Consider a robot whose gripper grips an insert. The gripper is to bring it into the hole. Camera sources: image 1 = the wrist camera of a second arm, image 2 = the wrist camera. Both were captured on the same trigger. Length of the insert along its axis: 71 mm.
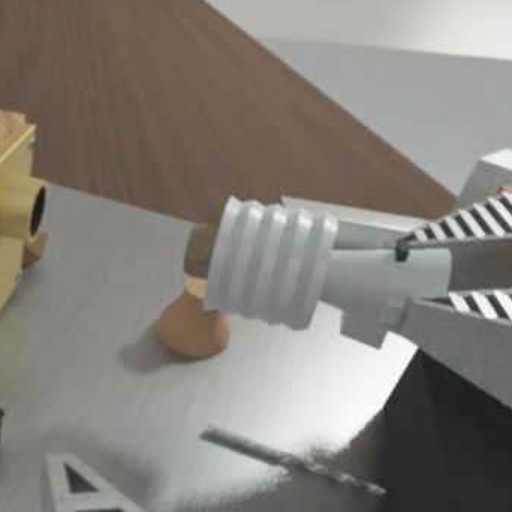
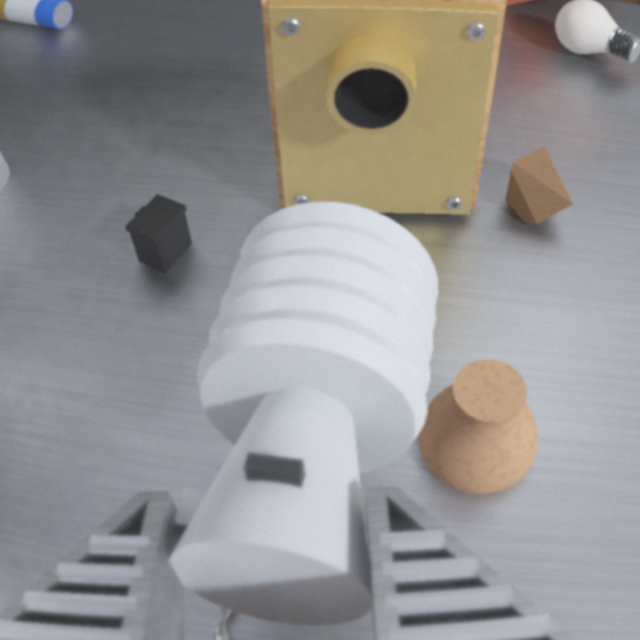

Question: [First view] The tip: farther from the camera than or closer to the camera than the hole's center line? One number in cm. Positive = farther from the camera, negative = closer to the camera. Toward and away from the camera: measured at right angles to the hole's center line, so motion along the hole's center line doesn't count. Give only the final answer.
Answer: -0.44
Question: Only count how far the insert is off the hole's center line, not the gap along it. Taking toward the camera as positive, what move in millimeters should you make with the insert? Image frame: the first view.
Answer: -4.4 mm
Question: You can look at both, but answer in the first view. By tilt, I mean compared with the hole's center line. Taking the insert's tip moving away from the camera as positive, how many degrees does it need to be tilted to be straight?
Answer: -8°
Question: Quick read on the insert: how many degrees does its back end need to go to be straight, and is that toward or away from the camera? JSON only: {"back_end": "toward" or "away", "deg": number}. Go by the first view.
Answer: {"back_end": "away", "deg": 8}
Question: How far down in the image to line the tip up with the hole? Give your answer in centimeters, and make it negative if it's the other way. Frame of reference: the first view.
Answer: -0.07
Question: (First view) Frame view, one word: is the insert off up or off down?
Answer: down
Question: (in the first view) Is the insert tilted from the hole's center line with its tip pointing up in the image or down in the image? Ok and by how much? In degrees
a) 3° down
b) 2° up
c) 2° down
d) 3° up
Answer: c
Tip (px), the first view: (189, 248)
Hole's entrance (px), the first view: (38, 211)
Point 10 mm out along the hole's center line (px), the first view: (64, 217)
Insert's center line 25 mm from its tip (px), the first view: (267, 264)
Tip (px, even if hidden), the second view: (344, 250)
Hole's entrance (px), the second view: (371, 99)
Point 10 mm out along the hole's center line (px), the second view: (370, 122)
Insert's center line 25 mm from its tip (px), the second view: (322, 343)
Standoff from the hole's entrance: 5.47 cm
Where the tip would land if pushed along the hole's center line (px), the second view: (354, 94)
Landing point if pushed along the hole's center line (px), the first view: (34, 213)
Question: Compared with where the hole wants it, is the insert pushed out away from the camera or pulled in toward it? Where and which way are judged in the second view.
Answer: Pulled in
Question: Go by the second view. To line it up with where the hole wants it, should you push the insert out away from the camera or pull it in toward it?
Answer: Push out
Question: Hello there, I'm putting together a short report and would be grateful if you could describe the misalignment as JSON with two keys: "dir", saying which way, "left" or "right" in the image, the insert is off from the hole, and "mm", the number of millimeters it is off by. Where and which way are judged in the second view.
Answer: {"dir": "left", "mm": 4.3}
